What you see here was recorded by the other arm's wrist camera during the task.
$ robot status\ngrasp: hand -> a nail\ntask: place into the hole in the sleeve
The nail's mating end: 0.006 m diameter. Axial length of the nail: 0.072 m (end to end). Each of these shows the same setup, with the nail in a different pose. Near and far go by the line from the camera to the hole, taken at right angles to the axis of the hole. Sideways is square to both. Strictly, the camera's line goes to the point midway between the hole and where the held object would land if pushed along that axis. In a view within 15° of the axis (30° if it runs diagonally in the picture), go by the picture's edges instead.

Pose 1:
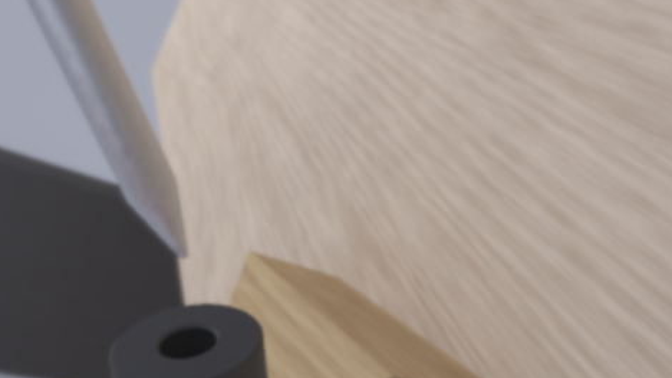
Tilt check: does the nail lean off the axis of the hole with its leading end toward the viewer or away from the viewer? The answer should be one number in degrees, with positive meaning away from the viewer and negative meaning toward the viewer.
-10
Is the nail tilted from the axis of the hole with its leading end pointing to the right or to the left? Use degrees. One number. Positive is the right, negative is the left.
16
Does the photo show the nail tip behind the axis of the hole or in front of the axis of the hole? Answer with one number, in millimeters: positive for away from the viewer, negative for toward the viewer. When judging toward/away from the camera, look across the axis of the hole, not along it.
1

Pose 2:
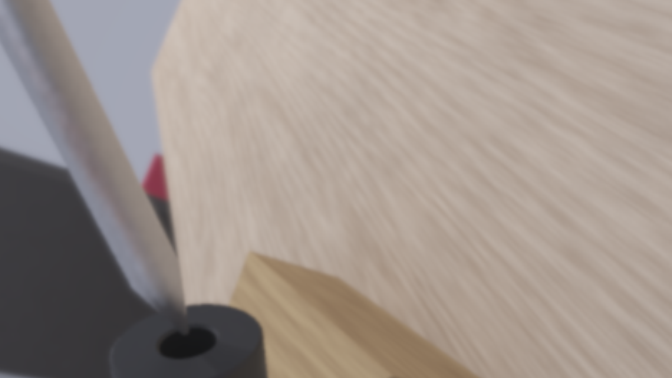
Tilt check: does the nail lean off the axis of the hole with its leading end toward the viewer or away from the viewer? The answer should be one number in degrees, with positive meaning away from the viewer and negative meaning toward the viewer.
0
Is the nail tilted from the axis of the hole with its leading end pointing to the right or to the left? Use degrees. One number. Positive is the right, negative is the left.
15
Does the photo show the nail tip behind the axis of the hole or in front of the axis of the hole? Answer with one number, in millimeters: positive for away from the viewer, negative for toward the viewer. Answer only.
2

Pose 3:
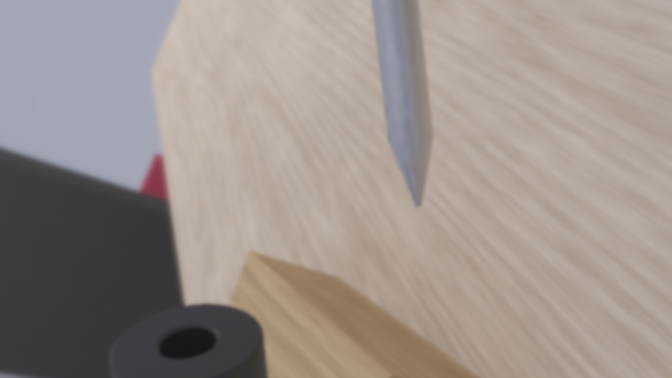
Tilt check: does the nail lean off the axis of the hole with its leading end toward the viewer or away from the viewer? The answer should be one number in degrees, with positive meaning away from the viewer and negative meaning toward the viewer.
-16
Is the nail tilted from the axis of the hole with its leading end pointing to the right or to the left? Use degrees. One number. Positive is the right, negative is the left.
3
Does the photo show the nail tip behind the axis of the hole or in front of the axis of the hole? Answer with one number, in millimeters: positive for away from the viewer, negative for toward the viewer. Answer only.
8

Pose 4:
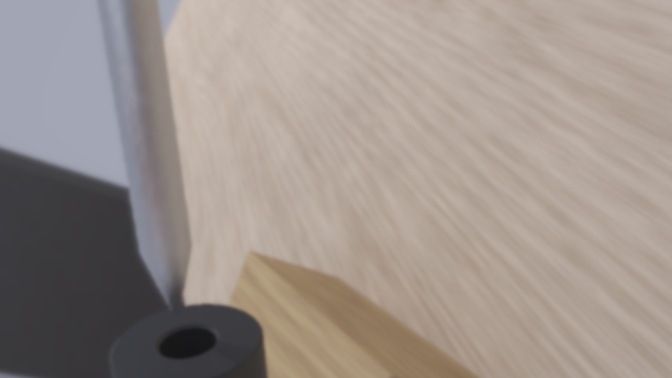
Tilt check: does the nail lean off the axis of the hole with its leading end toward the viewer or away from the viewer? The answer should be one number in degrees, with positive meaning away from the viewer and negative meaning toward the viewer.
0
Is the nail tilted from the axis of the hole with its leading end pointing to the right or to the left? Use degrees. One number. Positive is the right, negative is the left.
0
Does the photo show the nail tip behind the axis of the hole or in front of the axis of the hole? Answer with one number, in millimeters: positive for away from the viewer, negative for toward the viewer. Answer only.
2

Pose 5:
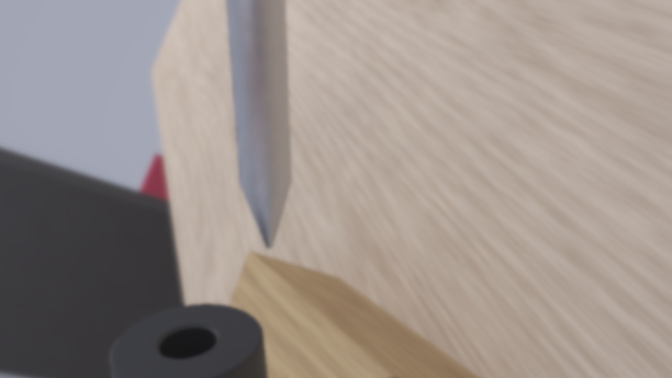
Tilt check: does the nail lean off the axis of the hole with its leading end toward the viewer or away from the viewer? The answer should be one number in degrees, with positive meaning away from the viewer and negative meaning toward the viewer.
7
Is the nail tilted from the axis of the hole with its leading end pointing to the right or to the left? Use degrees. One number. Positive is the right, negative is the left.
-1

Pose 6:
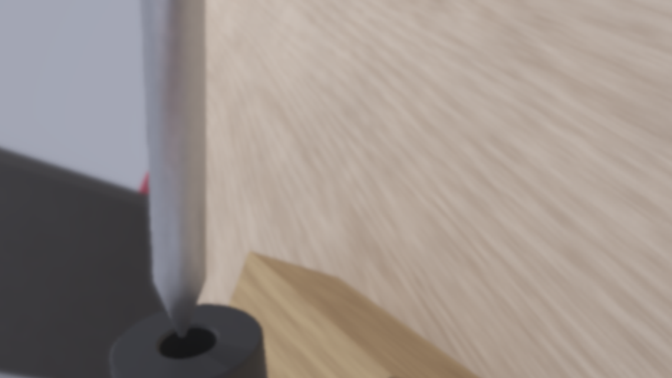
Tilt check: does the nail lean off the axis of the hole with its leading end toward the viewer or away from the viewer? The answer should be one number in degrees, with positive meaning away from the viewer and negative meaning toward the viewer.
11
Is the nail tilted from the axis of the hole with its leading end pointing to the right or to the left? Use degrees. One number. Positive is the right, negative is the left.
-5
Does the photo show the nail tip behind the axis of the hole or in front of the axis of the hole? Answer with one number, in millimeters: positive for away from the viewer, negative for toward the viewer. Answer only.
1

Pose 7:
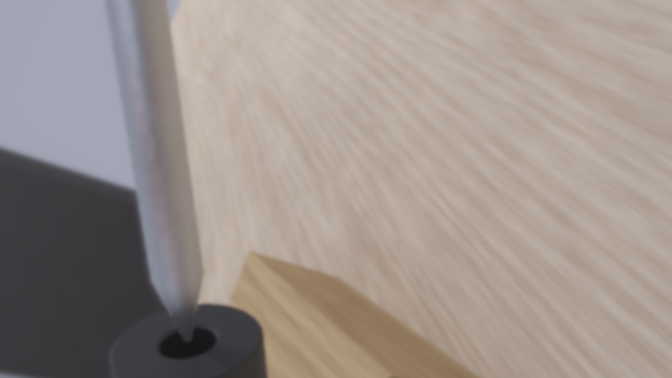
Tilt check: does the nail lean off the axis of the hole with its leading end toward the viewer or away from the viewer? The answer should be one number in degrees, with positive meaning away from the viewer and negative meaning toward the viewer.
0
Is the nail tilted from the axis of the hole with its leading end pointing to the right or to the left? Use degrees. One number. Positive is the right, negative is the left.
0
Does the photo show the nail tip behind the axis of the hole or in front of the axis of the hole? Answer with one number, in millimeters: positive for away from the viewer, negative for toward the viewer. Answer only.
0

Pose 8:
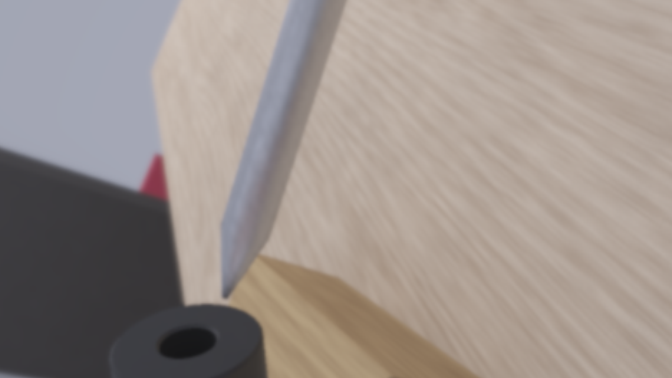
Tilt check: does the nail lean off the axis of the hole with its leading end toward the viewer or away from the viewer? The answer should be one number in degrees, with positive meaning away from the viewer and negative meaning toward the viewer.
-2
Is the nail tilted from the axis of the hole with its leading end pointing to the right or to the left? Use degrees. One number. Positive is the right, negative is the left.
-22
